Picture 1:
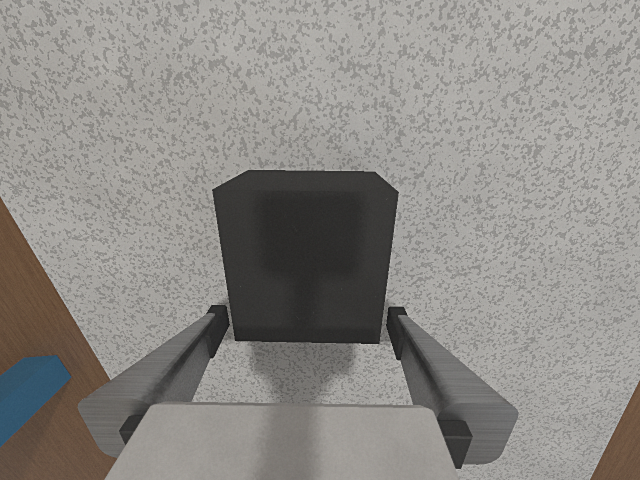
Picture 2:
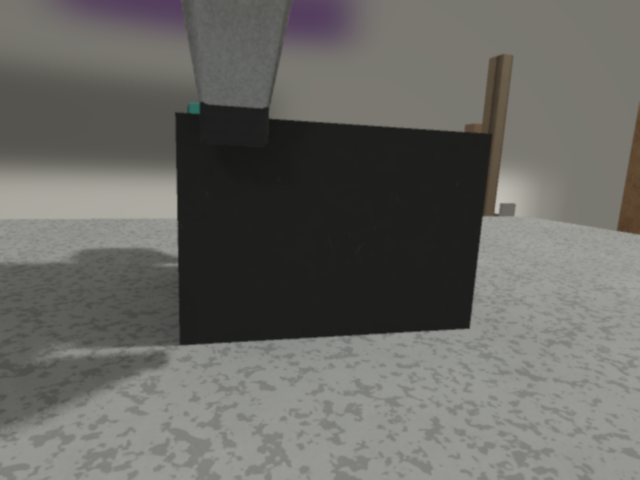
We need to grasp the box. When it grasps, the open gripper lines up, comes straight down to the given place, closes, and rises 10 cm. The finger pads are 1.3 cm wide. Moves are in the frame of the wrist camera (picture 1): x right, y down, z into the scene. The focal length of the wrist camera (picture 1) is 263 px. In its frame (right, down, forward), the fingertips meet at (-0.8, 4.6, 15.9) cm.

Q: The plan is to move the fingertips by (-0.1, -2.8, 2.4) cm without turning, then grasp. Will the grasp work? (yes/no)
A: yes

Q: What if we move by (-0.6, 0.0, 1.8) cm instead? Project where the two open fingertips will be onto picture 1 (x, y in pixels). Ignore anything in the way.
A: (229, 307) and (371, 308)

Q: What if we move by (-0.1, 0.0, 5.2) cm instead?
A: (249, 296) and (369, 297)

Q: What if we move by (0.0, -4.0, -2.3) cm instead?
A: (213, 251) and (398, 252)

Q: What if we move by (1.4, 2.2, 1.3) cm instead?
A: (256, 342) and (402, 344)

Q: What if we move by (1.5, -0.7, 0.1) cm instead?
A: (253, 302) and (411, 304)

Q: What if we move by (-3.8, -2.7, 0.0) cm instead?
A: (165, 271) and (323, 272)

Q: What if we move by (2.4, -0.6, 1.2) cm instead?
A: (272, 300) and (419, 301)
